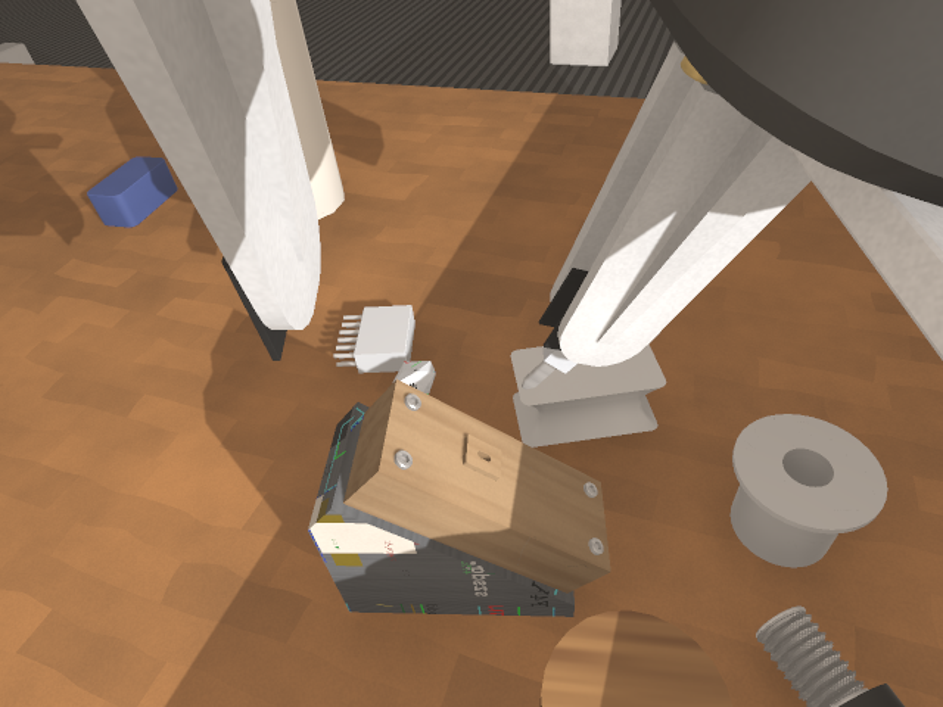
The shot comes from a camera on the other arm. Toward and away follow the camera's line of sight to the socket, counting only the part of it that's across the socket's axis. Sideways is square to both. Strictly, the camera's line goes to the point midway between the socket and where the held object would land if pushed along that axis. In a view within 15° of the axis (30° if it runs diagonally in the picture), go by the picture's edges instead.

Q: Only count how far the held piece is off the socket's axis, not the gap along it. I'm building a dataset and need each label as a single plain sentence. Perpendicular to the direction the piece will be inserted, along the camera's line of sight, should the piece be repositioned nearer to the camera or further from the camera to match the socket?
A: It should be repositioned further from the camera.
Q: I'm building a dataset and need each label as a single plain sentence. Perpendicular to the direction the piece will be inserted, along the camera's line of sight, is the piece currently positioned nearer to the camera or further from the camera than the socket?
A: It is positioned nearer to the camera.
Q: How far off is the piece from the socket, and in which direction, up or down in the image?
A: 7.1 mm up
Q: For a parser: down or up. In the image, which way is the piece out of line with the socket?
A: up
